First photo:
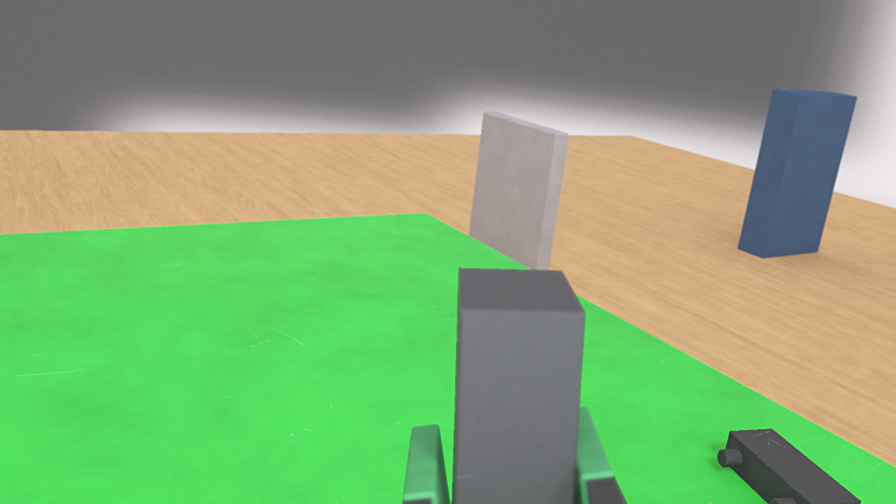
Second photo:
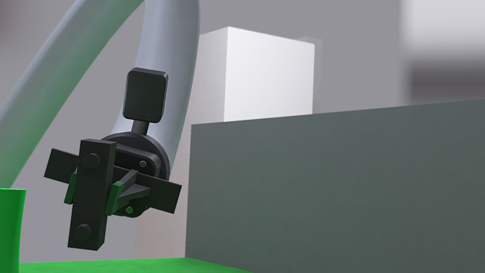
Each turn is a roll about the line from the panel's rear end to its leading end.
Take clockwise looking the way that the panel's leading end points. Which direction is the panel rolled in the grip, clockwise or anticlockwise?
clockwise
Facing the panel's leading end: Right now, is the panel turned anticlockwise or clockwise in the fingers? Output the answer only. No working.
anticlockwise
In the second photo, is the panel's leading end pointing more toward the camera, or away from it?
toward
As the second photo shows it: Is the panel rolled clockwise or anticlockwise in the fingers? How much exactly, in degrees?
9° anticlockwise
